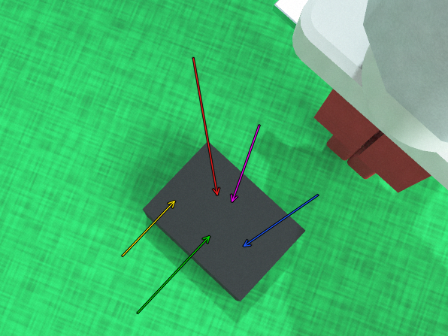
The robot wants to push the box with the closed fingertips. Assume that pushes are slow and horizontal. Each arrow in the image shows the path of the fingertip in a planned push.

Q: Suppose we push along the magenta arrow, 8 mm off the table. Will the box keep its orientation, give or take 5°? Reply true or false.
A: true
